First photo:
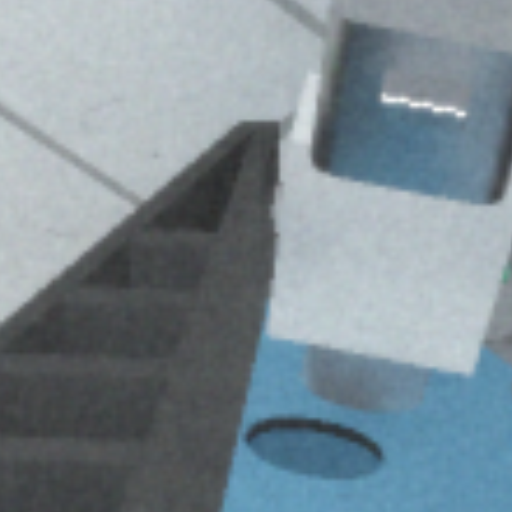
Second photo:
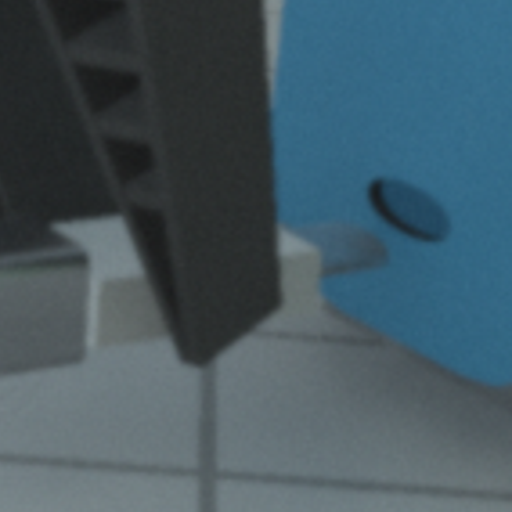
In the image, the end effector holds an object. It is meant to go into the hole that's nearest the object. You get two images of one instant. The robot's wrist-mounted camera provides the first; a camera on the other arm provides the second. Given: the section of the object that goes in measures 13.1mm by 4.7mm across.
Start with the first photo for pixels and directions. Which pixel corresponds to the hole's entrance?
[314, 447]

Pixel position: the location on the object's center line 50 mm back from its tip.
[428, 71]

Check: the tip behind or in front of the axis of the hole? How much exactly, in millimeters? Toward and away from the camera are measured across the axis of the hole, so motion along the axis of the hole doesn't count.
behind, 4.0 mm

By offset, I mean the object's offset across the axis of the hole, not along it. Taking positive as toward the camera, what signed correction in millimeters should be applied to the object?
+4.0 mm

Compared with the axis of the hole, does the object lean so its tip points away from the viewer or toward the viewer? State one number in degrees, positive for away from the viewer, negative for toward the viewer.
2.5

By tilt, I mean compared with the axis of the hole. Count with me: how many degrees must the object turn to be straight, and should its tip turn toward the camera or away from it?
2.5 degrees, toward the camera.

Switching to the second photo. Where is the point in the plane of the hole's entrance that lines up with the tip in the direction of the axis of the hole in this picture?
[382, 239]

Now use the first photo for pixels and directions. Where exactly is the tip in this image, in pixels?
[361, 390]

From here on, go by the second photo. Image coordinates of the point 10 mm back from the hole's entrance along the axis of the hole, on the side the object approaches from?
[348, 222]

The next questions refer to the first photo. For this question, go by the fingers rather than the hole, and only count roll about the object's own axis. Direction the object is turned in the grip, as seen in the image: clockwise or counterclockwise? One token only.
clockwise

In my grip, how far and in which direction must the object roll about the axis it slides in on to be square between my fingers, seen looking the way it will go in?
5.7° counterclockwise

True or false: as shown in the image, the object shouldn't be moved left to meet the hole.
False

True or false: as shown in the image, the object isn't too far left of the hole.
True

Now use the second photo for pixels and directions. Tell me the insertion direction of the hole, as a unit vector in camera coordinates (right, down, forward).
[0.74, -0.09, 0.67]

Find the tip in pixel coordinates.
[359, 244]

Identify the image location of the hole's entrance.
[408, 209]

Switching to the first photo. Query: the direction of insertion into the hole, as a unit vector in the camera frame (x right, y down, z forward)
[-0.04, 0.74, 0.67]

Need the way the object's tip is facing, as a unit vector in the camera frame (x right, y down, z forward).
[-0.15, 0.71, 0.68]

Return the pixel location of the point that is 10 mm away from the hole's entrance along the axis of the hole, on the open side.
[311, 395]

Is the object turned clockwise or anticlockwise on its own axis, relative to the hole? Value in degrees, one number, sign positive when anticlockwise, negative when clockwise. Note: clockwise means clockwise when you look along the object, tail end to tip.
4.4

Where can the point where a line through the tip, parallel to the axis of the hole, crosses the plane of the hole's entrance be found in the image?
[361, 411]
